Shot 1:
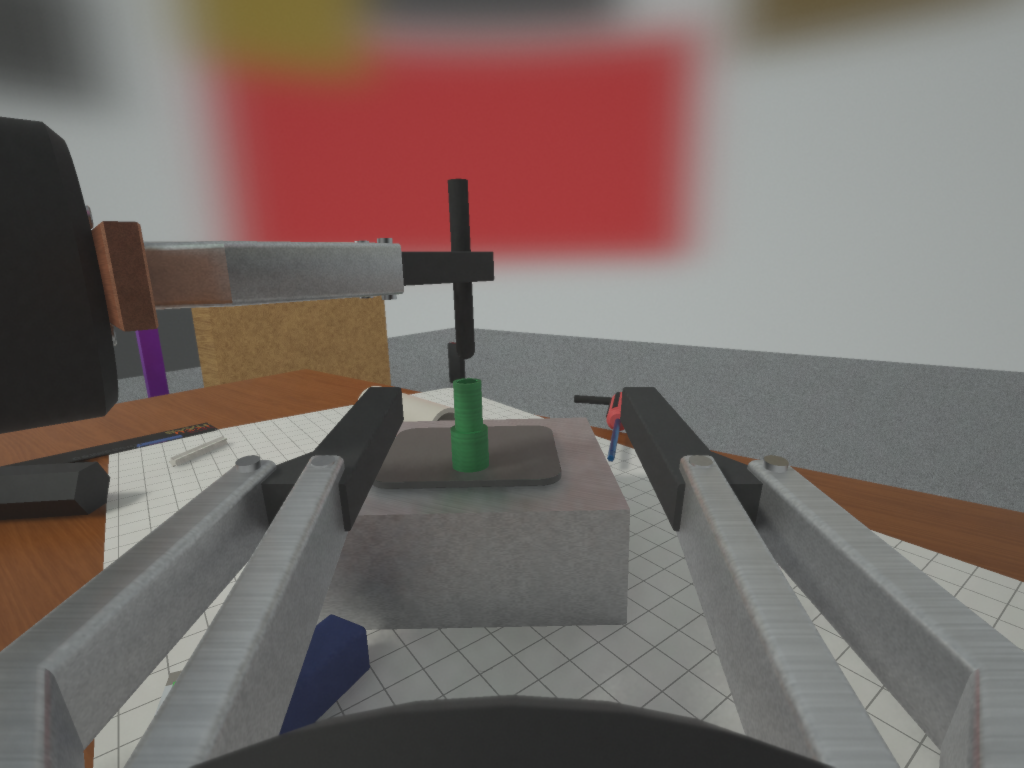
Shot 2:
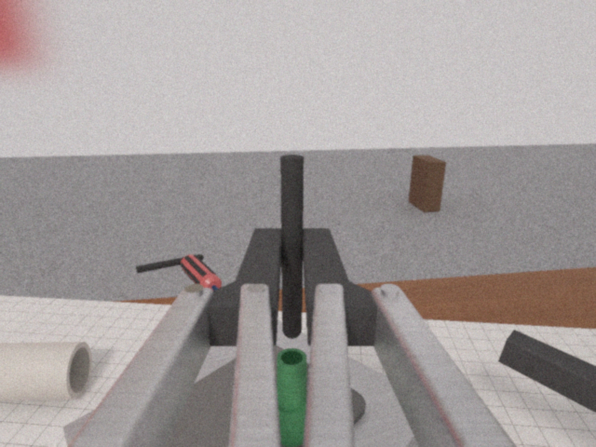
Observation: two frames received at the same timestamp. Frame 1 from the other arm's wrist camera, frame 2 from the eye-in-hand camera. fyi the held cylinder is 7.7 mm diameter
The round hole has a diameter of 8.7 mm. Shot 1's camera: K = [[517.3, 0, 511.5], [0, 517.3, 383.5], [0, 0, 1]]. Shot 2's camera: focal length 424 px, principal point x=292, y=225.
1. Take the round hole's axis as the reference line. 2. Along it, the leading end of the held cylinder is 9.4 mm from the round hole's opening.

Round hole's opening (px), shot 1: x=467, y=381
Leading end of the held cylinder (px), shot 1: x=466, y=358
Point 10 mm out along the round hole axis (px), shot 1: x=466, y=357
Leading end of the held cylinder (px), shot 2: x=292, y=336
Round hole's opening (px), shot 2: x=291, y=357
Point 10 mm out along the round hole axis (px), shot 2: x=292, y=335
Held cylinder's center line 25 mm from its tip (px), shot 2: x=292, y=278
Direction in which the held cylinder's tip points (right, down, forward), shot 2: [0.00, 0.94, 0.34]
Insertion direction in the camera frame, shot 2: [0.00, 0.94, 0.34]
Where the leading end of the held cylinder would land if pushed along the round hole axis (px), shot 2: x=292, y=357
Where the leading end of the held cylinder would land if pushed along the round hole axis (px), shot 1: x=467, y=381
